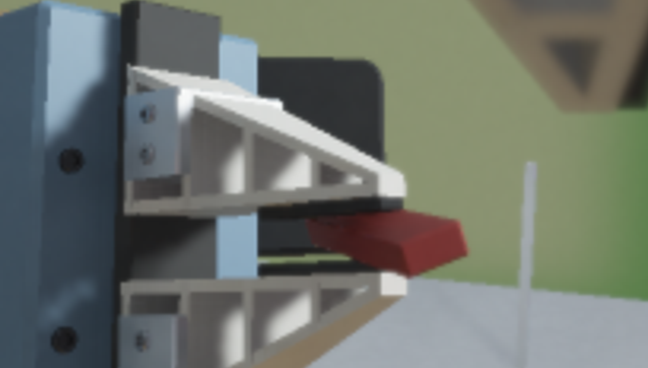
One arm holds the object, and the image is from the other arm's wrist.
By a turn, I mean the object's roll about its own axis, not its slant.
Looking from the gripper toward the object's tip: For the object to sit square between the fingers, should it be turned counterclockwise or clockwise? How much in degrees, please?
Counterclockwise, 19°
